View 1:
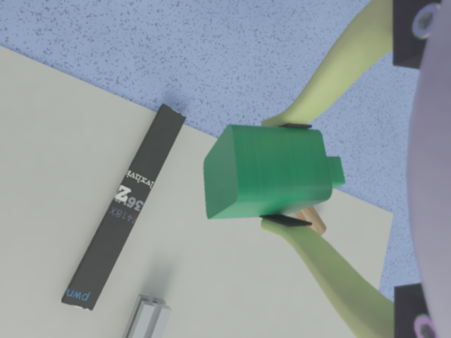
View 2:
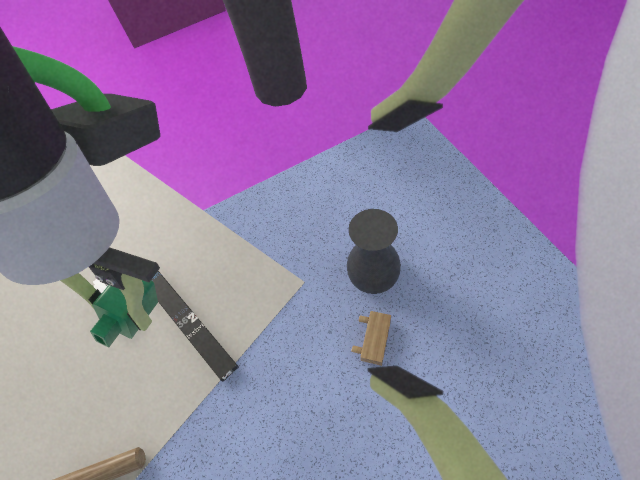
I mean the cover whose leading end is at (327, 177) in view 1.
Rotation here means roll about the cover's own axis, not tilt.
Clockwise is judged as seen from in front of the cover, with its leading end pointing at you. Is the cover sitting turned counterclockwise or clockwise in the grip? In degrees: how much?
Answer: 17° clockwise
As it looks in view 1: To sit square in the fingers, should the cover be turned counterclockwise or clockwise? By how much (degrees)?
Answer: 17° clockwise
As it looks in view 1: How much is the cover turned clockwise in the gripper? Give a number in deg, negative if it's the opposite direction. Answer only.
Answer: -17
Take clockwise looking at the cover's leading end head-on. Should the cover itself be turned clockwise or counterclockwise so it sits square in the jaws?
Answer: Counterclockwise
